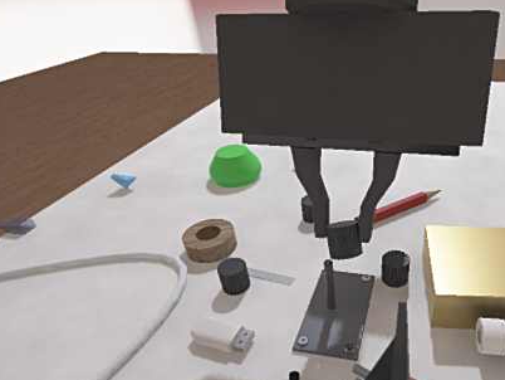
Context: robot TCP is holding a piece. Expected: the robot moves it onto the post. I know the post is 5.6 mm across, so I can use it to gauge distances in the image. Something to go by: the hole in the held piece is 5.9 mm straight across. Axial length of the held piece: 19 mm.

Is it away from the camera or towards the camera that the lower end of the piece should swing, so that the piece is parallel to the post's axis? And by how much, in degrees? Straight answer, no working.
away, 25.1°

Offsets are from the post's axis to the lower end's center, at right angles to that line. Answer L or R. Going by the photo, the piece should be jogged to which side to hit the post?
L

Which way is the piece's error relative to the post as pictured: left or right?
Right
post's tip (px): x=328, y=261
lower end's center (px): x=346, y=255
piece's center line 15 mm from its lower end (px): x=342, y=229
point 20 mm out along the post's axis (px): x=325, y=234
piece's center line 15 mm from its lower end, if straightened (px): x=345, y=234
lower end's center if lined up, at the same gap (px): x=327, y=255
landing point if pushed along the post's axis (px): x=346, y=261
